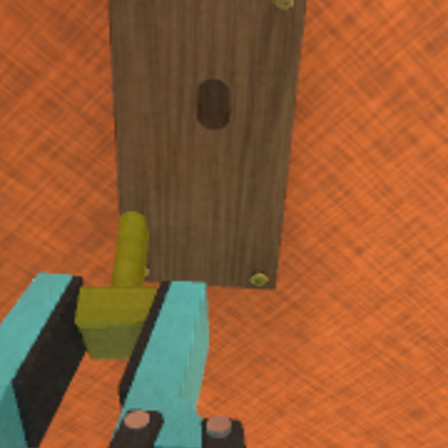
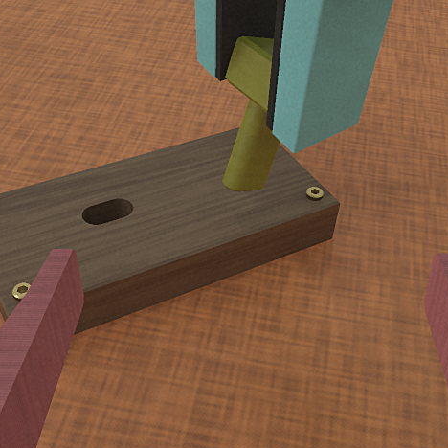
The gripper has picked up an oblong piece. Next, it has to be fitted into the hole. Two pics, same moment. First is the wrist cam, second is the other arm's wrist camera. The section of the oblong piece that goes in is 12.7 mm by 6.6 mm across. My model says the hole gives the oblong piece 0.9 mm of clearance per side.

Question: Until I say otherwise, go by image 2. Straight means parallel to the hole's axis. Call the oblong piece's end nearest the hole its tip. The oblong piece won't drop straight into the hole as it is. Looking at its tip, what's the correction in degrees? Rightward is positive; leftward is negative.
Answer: +14°

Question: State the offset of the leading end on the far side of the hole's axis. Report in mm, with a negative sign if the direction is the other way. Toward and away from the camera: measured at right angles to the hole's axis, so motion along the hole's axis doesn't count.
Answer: -3

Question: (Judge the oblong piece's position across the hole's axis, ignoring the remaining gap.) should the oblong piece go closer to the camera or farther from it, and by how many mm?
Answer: farther from the camera, 3 mm

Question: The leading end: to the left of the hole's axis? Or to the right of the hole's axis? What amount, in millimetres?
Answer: right, 36 mm

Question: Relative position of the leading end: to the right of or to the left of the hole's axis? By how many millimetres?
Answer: right, 36 mm

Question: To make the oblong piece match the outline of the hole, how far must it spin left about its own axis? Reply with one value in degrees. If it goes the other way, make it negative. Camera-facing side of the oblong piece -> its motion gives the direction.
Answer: 5

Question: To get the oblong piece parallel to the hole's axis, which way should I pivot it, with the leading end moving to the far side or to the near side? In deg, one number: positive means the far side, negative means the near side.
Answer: 9

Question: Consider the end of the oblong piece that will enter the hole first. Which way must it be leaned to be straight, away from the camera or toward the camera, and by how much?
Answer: Away from the camera, 9°
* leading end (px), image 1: [135, 224]
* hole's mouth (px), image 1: [213, 105]
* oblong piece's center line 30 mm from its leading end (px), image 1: [123, 321]
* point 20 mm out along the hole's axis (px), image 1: [207, 144]
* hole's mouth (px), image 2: [107, 211]
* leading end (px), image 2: [242, 185]
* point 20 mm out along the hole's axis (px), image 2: [101, 150]
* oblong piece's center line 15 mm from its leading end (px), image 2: [260, 134]
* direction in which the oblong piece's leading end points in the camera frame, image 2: [-0.29, 0.77, 0.57]
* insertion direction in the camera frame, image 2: [-0.05, 0.69, 0.73]
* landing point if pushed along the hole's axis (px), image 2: [239, 218]
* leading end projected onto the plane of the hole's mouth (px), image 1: [141, 200]

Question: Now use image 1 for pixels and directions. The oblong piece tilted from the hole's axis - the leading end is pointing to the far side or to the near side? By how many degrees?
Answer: near side, 16°

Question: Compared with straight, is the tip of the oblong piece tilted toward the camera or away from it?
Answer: The tip is tilted 16° toward the camera.
